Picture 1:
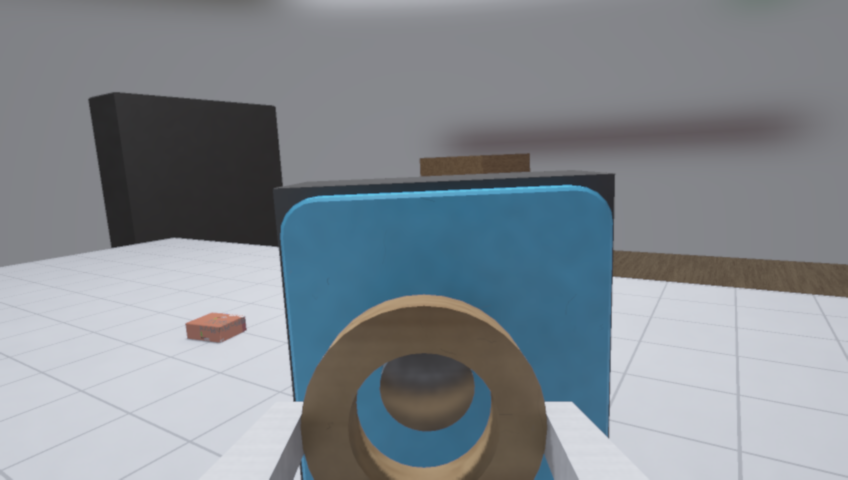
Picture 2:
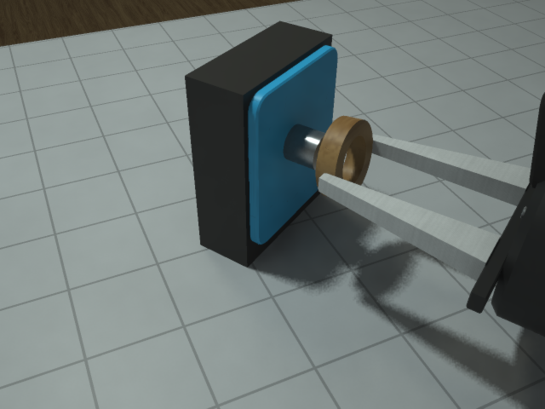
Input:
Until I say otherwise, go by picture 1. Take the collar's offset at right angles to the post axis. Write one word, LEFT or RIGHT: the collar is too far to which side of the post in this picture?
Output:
LEFT
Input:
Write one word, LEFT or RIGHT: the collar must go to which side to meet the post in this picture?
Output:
RIGHT
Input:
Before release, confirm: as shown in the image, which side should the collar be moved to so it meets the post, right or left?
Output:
Right
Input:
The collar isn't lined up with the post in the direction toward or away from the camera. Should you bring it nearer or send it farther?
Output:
Farther
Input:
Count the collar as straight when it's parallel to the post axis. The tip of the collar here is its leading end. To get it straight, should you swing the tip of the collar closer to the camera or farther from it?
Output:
closer
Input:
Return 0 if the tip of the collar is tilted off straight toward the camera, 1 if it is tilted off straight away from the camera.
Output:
1
